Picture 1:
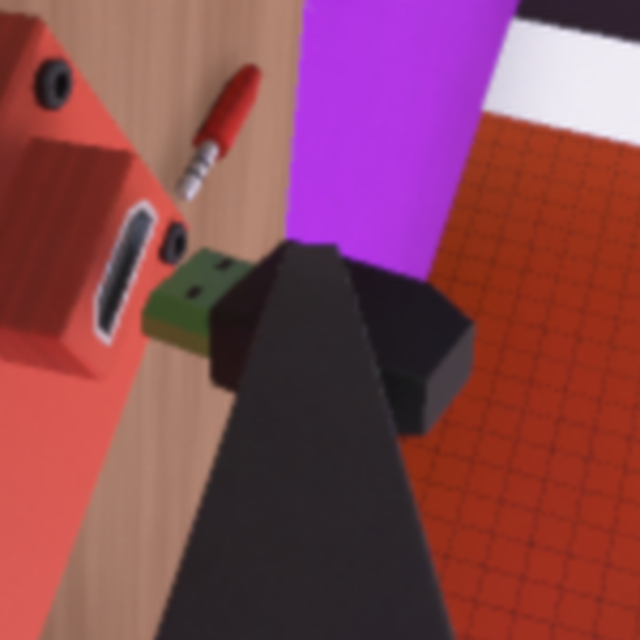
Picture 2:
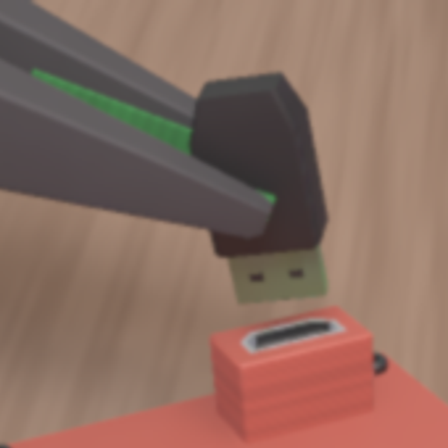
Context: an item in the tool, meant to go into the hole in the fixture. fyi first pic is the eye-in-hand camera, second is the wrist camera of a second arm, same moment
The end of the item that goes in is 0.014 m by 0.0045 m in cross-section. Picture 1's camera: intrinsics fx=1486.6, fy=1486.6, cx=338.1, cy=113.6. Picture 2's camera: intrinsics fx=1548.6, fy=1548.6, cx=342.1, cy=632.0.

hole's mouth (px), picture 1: (122, 267)
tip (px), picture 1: (176, 284)
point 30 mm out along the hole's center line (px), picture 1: (378, 313)
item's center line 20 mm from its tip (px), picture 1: (338, 340)
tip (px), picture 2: (284, 294)
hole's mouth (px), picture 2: (290, 333)
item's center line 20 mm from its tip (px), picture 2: (257, 170)
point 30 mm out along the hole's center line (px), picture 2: (278, 142)
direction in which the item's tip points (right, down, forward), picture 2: [0.17, 0.77, 0.62]
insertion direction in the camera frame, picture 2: [0.04, 0.82, 0.58]
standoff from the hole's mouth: 6.8 mm
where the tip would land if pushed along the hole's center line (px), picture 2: (287, 335)
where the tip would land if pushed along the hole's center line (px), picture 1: (121, 274)
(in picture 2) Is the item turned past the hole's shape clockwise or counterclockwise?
clockwise
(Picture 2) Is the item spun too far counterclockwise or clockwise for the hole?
Clockwise
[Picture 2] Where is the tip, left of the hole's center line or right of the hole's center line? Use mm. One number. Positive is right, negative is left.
-0.5
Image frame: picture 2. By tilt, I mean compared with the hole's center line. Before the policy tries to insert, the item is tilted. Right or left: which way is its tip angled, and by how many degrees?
Right, 8 degrees
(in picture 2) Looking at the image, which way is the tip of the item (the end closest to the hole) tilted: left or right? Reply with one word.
right
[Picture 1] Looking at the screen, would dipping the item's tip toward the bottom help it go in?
Yes
